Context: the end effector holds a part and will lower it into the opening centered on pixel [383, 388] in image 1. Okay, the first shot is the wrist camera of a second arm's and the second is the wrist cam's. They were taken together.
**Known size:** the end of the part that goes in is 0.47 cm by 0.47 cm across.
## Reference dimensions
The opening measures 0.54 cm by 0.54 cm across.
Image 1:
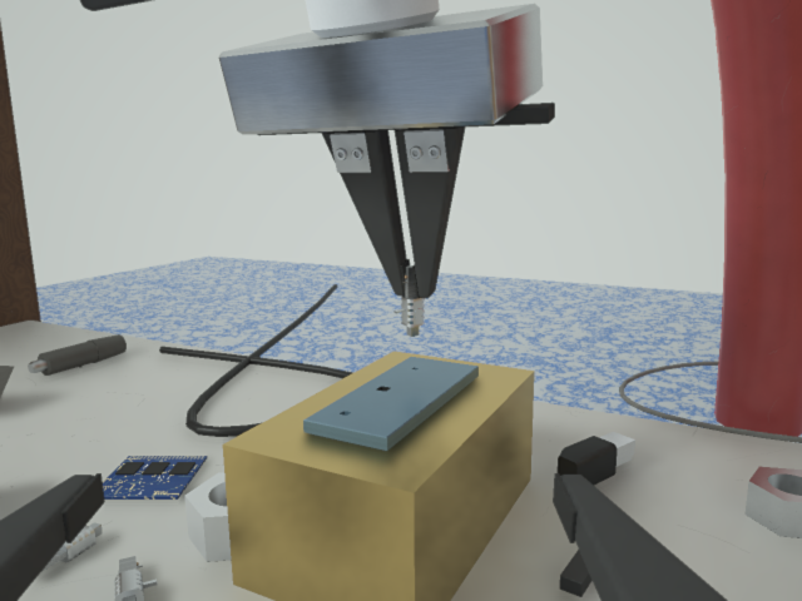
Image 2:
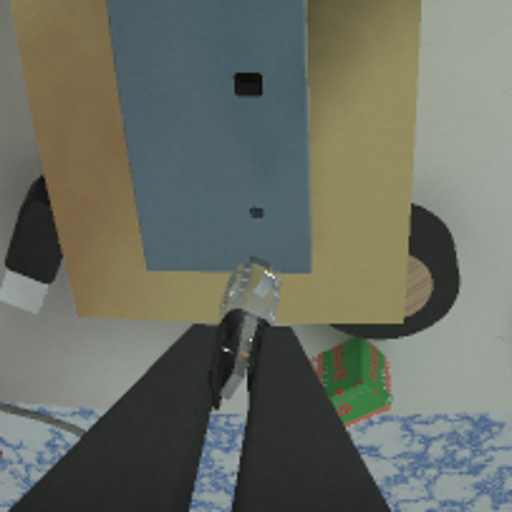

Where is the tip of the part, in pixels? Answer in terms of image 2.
[257, 267]

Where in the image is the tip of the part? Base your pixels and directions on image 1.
[412, 334]

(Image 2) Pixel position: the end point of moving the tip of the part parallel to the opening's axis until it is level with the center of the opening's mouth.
[263, 215]

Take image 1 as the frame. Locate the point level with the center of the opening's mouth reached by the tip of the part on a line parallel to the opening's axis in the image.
[413, 367]

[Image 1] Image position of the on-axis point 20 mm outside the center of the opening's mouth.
[382, 344]

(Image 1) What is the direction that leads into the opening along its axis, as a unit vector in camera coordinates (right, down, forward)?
[0.01, 0.98, 0.21]

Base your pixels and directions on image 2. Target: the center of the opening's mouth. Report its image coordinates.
[248, 84]

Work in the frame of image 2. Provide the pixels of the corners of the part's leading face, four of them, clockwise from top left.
[252, 254], [274, 264], [263, 281], [241, 270]

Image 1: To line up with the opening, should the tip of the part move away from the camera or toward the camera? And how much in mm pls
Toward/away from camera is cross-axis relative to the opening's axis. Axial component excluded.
28.3 mm toward

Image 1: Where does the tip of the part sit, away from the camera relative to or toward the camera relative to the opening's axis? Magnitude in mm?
28.3 mm away

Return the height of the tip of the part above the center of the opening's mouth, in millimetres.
16.3

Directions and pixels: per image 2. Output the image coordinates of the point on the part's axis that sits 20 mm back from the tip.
[242, 334]

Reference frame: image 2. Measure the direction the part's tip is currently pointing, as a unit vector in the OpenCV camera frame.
[0.05, -0.42, 0.91]

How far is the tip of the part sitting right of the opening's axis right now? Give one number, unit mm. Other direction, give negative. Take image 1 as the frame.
13.5

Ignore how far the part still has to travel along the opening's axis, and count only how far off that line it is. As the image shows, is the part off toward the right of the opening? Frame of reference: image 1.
Yes

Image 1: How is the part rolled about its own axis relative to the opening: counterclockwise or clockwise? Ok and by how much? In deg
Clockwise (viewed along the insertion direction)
28° clockwise

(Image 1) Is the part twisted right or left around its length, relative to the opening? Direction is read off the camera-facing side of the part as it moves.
Left

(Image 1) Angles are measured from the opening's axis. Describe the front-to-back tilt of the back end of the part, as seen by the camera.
Leaning toward the camera

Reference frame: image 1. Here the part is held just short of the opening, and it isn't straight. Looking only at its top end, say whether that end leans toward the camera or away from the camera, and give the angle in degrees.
Toward the camera, 6°

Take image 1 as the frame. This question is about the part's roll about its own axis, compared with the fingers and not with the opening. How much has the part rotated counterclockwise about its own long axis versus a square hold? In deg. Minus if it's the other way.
-28

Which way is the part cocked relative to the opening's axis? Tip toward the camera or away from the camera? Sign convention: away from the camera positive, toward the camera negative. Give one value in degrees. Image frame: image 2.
5

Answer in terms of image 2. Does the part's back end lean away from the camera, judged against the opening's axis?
No

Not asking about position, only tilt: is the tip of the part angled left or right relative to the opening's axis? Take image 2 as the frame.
Right
